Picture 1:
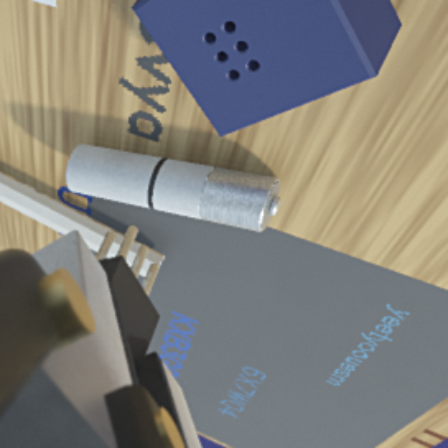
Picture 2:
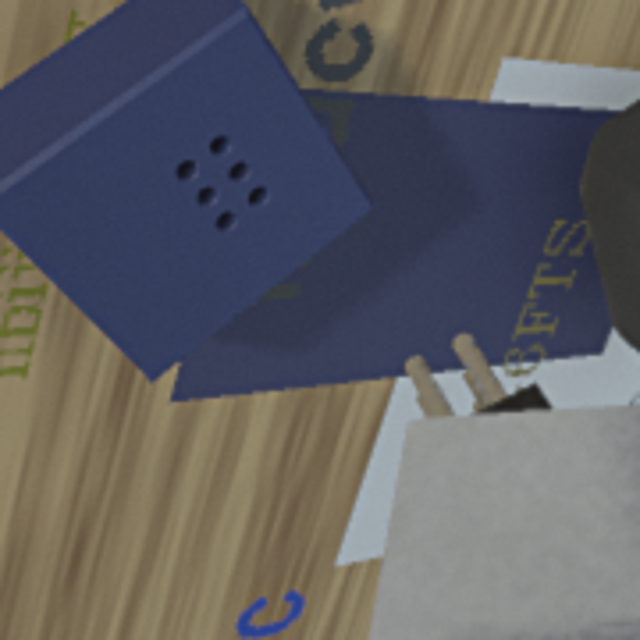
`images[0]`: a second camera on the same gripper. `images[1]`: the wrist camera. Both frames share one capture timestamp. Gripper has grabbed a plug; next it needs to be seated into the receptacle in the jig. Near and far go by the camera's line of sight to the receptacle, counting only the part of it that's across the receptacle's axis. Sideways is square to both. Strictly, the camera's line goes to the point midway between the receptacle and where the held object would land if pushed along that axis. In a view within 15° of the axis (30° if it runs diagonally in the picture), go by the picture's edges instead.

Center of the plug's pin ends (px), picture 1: (132, 250)
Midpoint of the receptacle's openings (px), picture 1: (231, 52)
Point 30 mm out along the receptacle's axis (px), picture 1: (146, 195)
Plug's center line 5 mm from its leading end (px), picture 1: (121, 276)
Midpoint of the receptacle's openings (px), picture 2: (224, 184)
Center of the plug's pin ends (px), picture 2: (448, 384)
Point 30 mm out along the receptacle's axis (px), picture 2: (402, 373)
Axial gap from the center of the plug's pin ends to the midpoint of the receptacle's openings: 36.7 mm
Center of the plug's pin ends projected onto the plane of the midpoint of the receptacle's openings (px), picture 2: (217, 147)
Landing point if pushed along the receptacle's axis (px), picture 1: (234, 75)

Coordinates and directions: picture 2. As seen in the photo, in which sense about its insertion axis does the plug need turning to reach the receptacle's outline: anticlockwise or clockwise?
anticlockwise

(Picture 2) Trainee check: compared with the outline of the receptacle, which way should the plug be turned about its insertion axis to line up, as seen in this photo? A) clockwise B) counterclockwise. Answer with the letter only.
B

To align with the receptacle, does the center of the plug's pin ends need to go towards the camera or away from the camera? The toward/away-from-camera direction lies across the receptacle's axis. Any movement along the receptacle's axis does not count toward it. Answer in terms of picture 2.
Away

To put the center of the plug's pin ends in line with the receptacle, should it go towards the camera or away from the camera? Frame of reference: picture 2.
Away

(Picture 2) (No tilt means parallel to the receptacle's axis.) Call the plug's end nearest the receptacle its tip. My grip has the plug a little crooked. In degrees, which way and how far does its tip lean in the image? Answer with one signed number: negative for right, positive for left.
-11°

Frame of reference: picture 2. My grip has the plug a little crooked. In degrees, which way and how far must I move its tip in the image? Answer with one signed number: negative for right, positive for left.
11°
